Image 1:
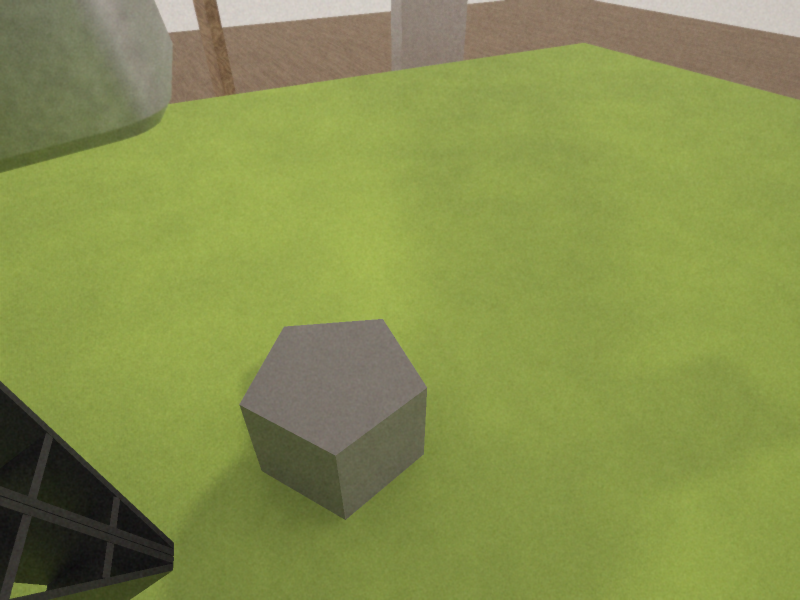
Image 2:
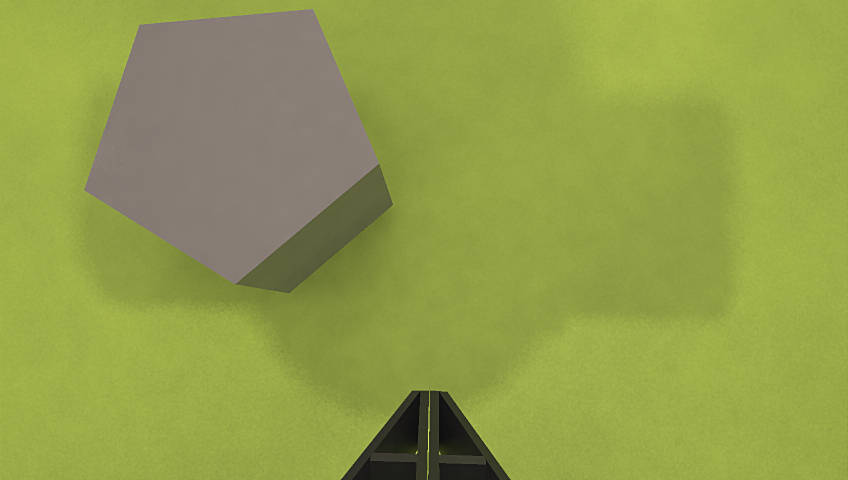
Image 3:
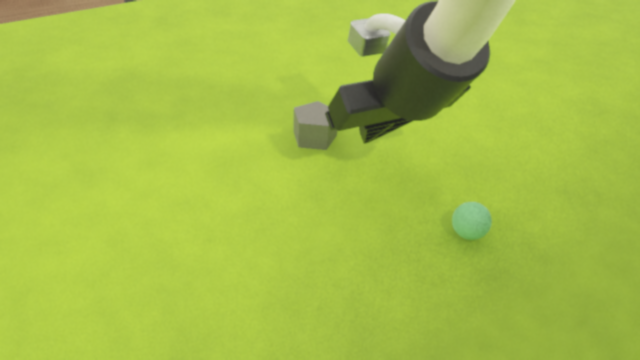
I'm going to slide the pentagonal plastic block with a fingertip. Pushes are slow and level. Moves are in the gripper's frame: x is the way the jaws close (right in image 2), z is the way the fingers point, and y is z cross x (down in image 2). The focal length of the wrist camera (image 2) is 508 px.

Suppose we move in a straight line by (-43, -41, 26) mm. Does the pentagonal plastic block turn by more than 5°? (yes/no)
yes

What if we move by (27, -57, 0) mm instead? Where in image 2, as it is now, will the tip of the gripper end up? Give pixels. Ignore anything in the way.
(628, 108)

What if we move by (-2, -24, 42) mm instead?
(424, 217)

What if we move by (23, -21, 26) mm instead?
(537, 258)
